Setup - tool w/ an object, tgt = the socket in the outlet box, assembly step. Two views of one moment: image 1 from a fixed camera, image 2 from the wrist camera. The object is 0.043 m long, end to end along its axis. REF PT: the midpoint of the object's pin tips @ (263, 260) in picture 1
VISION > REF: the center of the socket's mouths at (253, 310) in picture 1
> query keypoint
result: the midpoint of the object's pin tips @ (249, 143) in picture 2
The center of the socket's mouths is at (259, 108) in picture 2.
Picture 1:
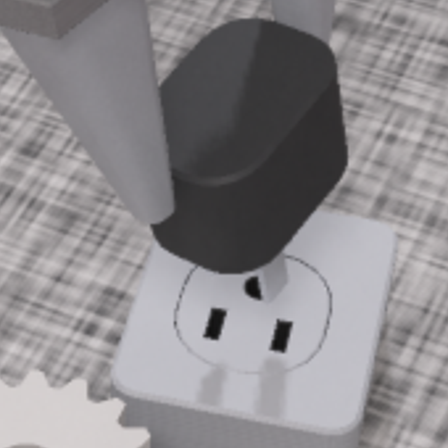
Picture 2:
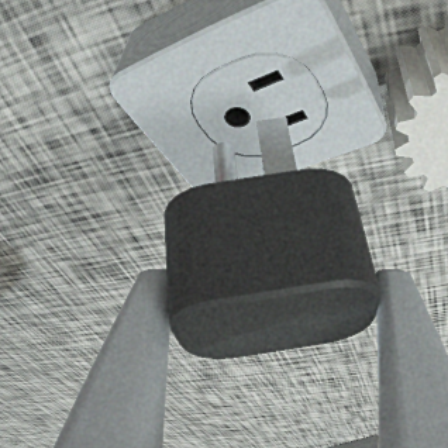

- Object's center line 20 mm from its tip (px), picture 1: (249, 188)
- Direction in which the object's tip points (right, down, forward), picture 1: [0.20, 0.56, 0.80]
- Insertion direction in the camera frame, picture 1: [0.02, 0.60, 0.80]
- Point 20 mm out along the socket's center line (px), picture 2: (255, 167)
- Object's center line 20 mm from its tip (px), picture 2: (261, 219)
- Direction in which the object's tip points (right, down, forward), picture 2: [-0.16, -0.82, 0.55]
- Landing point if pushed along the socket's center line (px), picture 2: (252, 107)
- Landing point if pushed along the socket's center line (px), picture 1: (259, 306)

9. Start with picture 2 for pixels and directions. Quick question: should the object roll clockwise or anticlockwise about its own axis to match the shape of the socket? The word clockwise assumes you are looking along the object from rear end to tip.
Anticlockwise

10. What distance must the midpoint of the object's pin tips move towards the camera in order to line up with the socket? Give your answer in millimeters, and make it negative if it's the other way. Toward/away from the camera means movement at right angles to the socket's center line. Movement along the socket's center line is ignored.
-0.1

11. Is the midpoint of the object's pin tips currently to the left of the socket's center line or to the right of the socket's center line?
Left

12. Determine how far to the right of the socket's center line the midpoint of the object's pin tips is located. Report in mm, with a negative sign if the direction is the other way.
-1.5

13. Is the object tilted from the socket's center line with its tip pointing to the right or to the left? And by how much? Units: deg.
Left, 9.5°

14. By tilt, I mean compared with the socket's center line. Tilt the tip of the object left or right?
Right

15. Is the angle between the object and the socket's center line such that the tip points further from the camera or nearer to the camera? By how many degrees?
Nearer, 5.8°

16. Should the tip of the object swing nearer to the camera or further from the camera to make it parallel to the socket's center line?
Further
